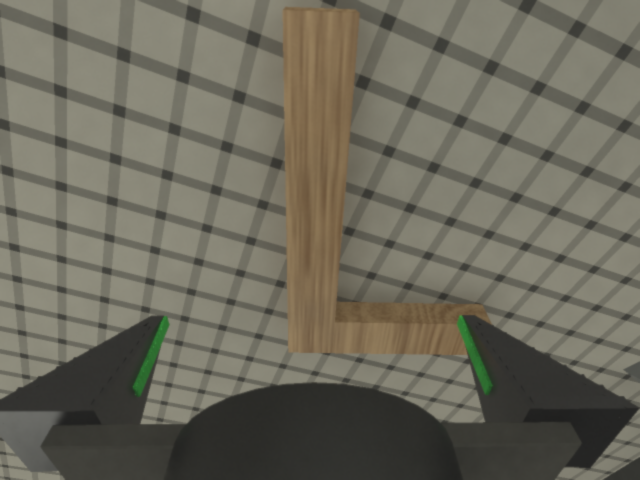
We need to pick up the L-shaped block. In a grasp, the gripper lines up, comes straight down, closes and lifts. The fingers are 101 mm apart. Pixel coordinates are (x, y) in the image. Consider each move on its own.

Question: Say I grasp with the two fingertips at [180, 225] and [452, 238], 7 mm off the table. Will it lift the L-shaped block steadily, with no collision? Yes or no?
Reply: Yes

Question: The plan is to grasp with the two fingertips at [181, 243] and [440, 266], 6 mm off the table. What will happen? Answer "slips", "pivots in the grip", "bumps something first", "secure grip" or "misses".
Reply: secure grip

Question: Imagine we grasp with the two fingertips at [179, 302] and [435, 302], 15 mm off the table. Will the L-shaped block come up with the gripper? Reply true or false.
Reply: false

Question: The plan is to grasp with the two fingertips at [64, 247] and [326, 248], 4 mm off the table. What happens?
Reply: A finger hits the L-shaped block on the way in.

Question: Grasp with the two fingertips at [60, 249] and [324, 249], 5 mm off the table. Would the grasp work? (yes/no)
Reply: no

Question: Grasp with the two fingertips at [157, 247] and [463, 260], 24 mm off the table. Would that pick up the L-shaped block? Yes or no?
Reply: No
